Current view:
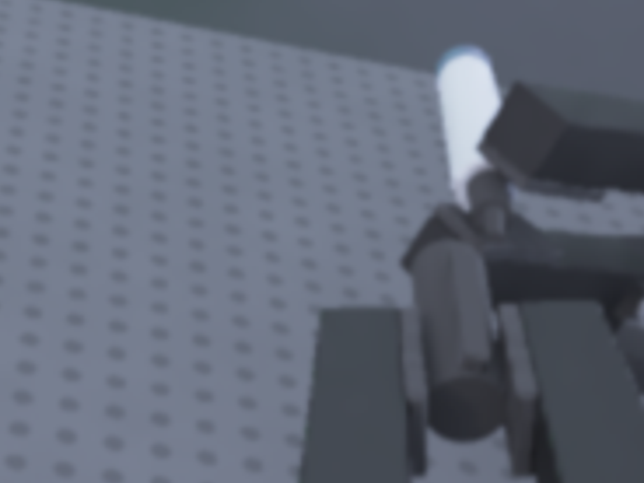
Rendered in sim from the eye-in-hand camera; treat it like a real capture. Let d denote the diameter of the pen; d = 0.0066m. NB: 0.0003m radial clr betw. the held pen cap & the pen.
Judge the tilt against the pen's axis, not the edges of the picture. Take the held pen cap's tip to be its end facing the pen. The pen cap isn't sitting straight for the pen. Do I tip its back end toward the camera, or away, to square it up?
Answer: Toward

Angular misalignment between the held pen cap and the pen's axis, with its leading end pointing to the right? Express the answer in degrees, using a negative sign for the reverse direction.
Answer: -0.1

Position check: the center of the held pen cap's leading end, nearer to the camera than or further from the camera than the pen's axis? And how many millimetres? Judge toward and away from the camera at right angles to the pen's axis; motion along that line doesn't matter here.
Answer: Further, 0.3 mm

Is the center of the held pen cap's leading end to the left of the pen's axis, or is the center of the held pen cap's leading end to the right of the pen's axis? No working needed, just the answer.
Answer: Left

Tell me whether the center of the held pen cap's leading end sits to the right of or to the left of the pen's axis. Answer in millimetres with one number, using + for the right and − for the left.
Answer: -7.4
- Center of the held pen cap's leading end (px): [447, 269]
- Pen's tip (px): [496, 237]
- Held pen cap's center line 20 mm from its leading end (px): [457, 348]
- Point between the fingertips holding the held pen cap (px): [456, 344]
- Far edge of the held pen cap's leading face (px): [452, 299]
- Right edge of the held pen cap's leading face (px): [483, 263]
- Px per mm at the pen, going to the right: 7.3
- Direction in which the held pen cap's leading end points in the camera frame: [0.12, -0.56, 0.82]
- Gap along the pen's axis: 7.3 mm
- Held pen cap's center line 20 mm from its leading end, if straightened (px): [454, 336]
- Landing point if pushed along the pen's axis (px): [444, 248]
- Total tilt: 5.3°
